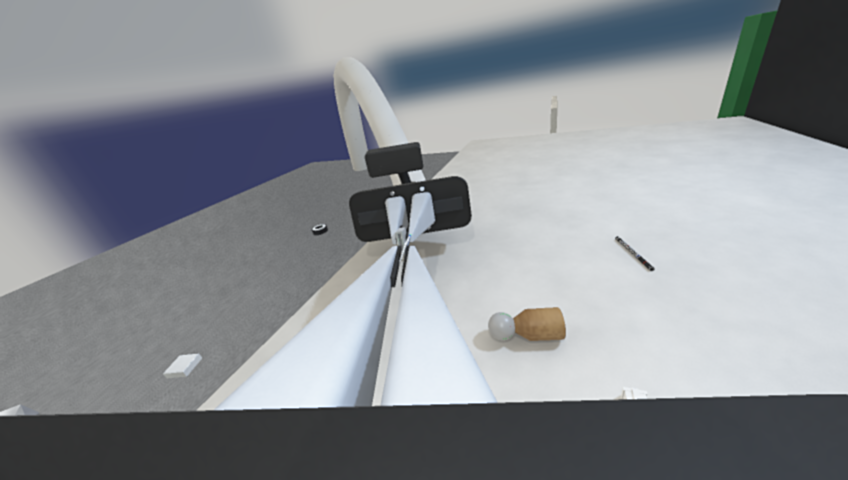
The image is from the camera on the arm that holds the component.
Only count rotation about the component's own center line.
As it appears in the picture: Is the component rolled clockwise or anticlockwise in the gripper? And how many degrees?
Clockwise, 19 degrees
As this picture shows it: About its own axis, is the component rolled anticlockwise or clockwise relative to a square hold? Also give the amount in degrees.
Clockwise, 19 degrees
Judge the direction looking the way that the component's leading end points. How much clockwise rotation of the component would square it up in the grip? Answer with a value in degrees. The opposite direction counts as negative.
-19
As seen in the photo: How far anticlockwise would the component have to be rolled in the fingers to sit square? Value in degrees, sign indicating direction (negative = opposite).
19
